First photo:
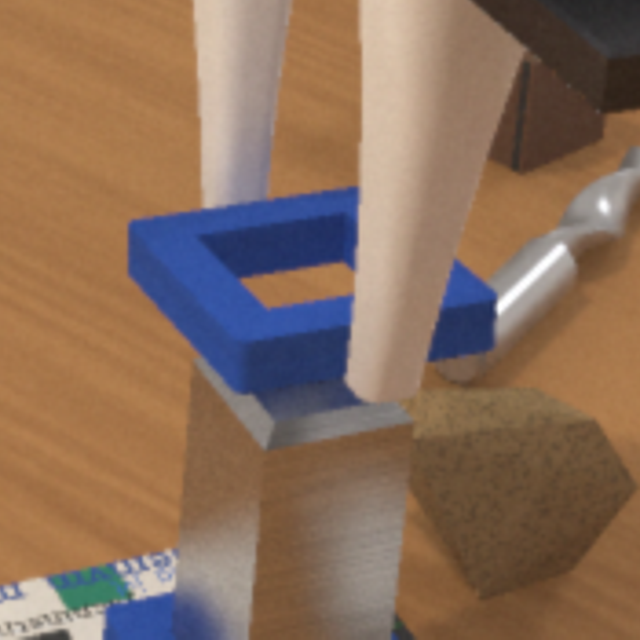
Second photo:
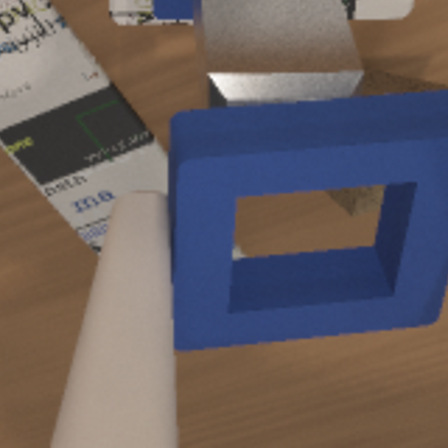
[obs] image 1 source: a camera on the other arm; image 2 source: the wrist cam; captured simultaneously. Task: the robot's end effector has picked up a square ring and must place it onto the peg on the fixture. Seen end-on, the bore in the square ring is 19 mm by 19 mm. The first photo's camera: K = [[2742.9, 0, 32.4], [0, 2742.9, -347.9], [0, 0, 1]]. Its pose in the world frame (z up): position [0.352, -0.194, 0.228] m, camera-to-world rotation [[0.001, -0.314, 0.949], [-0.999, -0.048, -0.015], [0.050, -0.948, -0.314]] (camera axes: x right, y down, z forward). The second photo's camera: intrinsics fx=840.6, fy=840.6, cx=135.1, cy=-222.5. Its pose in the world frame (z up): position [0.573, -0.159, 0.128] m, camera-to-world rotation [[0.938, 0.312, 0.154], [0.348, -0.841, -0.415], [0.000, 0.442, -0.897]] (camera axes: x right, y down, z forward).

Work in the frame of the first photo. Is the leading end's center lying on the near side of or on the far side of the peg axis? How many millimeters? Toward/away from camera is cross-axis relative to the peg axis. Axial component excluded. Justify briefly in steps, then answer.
The first photo: leading end at x=306, y=310, peg at x=303, y=374
The second photo: leading end at x=303, y=198, peg at x=285, y=141
Let g be the gap along the axis, d the offset away from the first photo's camera, and s the offset to the right in the first photo
s ≈ -0.4 mm
In the first photo it looks 7.0 mm out along the axis: 0.84 g + 0.54 d = 7.0
In the second photo it looks 0.8 mm across the axis (right is positive): 0.76 d - 0.65 s = 0.8
Solving: g = 7.9 mm, d = 0.7 mm
Final answer: Far side, 0.7 mm

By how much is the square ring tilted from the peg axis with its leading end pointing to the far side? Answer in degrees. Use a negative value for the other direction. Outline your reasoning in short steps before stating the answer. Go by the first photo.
Leading end at x=306, y=310
10 mm back along its center line: x=309, y=227
If it were straight, that would be at x=313, y=231
The difference has a component of 3.8 px to the far side
At about 4.55 px/mm, that's 3.8 / 4.55 = 0.8 mm
Its back end leans asin(0.8 / 10) = 5° that way, so its leading end points to the near side
Final answer: -5

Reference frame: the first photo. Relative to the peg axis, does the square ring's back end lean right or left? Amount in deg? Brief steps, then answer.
Leading end at x=306, y=310
10 mm back along its center line: x=309, y=227
If it were straight, that would be at x=313, y=231
The difference has a component of 4.7 px left
At about 9.08 px/mm, that's 4.7 / 9.08 = 0.5 mm
Its back end leans asin(0.5 / 10) = 3° that way, so its leading end points right
Final answer: Left, 3°
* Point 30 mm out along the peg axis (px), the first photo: x=325, y=136
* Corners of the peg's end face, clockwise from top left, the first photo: x=217, y=350, x=330, y=329, x=391, y=398, x=274, y=422
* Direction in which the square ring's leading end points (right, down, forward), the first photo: [-0.01, 0.97, 0.23]
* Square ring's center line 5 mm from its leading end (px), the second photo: x=316, y=239
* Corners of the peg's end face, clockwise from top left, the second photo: x=227, y=99, x=350, y=97, x=340, y=181, x=224, y=183
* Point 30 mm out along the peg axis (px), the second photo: x=338, y=416
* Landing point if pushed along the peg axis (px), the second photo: x=291, y=141
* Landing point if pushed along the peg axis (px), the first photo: x=300, y=370

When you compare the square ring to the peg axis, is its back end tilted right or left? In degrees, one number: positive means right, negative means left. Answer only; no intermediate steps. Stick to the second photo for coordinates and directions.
6

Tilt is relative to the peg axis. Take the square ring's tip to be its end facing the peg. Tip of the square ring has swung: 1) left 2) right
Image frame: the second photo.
1
